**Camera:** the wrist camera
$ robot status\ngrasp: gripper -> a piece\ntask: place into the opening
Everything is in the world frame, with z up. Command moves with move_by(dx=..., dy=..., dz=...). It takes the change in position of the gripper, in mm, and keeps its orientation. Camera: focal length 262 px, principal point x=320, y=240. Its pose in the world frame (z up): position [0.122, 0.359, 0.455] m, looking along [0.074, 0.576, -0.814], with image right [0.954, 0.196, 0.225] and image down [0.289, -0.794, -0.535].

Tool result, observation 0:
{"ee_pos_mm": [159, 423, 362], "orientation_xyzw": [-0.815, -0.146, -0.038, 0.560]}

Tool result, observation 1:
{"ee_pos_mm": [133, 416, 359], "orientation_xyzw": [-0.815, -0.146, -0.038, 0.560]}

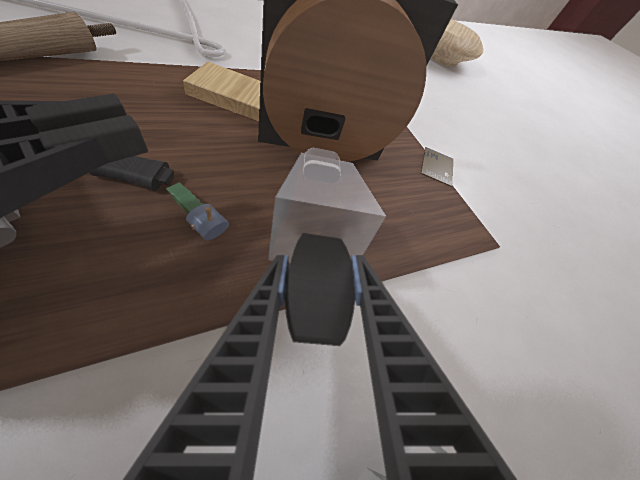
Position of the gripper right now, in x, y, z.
[133, 416, 359]
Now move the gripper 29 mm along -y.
move_by(dx=0, dy=-29, dz=0)
